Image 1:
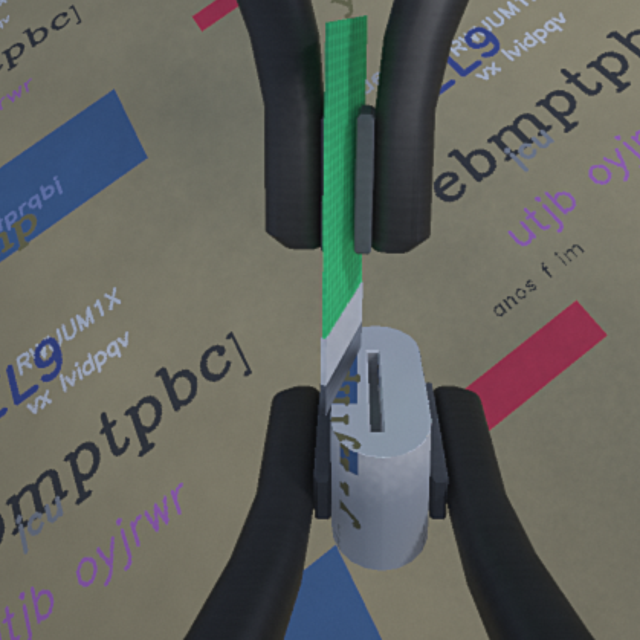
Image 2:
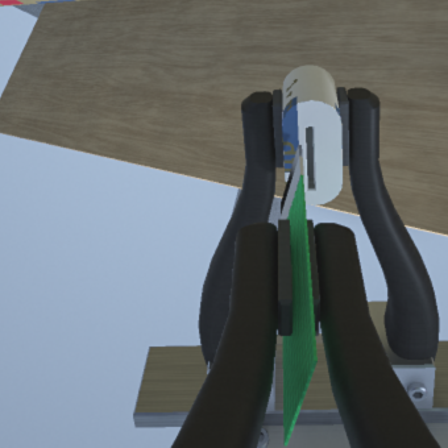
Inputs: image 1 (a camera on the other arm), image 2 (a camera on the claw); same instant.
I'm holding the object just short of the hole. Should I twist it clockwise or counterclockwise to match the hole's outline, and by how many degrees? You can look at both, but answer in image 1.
Counterclockwise, 17 degrees.

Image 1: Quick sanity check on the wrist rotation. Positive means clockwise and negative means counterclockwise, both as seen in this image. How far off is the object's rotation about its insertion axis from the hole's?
17°

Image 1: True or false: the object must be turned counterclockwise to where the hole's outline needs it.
True

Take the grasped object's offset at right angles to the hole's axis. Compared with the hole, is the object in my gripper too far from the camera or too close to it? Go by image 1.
It's too close to the camera.

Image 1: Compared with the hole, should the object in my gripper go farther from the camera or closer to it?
It should go farther from the camera.

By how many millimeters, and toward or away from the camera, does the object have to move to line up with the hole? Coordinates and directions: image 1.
1.8 mm away from the camera.

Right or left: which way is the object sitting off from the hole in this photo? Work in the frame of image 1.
left

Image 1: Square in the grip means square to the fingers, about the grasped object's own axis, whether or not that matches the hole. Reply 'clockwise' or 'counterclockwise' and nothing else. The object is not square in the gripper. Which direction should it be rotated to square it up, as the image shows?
counterclockwise

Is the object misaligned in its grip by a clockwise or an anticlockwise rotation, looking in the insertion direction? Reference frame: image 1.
Clockwise

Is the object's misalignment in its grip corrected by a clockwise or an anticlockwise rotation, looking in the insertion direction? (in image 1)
Anticlockwise

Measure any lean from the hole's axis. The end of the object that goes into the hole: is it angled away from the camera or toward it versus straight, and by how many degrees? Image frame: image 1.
Toward the camera, 2°

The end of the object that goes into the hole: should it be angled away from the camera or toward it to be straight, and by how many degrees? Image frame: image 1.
Away from the camera, 2°
